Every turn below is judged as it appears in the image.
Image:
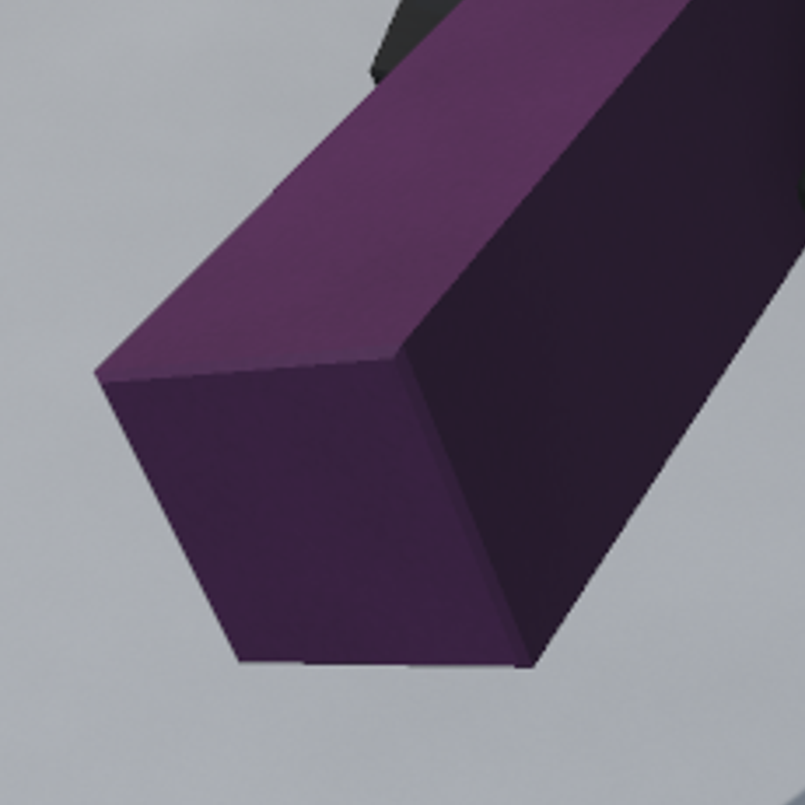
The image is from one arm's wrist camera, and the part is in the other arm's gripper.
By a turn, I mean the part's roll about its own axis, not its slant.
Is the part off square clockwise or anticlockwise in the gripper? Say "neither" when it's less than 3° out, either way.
anticlockwise
